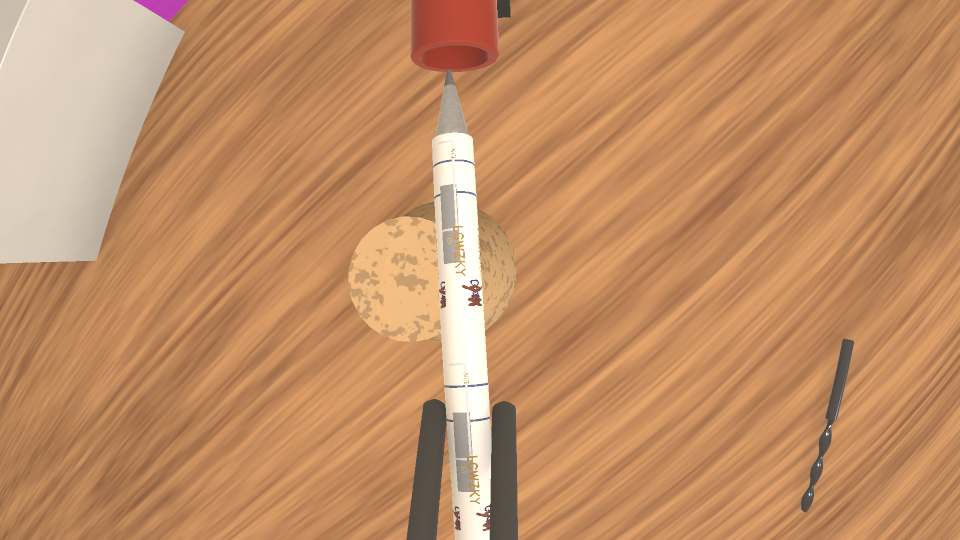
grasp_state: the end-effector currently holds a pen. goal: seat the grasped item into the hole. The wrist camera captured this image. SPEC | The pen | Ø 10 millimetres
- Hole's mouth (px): (454,58)
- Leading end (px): (448,70)
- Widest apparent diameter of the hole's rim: 69 px
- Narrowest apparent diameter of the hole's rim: 24 px
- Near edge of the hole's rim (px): (454,45)
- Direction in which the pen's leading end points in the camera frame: [-0.06, -0.99, 0.14]
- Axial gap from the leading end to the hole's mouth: 3 mm
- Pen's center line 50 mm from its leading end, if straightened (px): (454,264)
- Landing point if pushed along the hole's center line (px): (448,58)

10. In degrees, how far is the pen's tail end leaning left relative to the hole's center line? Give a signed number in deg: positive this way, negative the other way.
-1

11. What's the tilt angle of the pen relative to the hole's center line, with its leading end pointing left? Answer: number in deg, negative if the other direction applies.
1

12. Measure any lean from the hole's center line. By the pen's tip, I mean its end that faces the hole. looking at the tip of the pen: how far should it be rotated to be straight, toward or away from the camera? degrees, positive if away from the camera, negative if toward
-10°

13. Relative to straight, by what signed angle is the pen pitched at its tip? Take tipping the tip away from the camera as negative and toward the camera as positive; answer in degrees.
-10°
